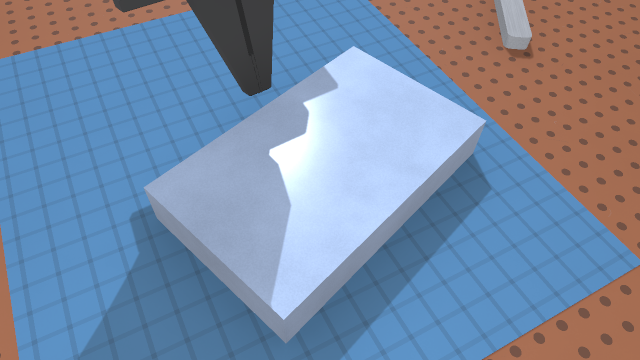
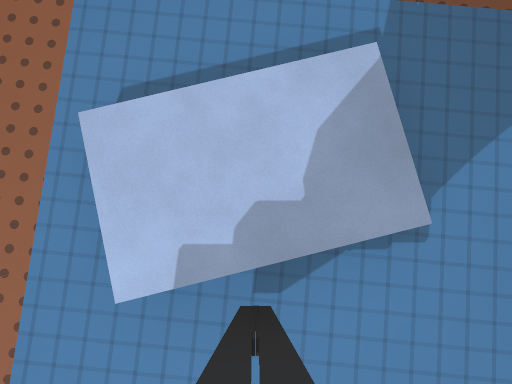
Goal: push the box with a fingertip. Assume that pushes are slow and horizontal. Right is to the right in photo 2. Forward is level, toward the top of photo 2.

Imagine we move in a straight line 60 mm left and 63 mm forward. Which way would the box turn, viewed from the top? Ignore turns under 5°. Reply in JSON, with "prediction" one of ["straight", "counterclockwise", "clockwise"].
{"prediction": "clockwise"}

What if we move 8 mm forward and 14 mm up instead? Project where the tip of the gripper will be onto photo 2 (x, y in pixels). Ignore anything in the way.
(255, 303)

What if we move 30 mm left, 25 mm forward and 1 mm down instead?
(197, 261)

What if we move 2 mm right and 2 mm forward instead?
(260, 310)
